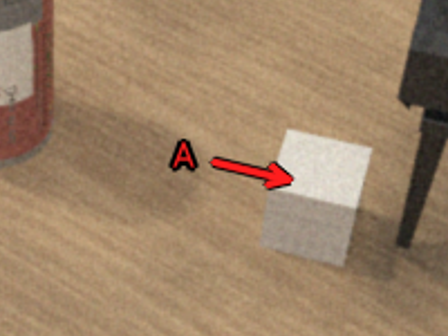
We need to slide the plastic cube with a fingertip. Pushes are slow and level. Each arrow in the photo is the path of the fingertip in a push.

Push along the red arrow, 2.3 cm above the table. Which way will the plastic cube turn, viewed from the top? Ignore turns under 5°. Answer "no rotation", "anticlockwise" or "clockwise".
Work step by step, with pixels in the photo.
The push goes from (214, 162) to (287, 179).
In the photo, it goes mostly right.
The center of mass is at (315, 197). Projected to the push's height, it's at (317, 186).
The push's line passes through the center of mass.
Pushing right, through the center of mass, slides it with almost no turn.
Answer: no rotation
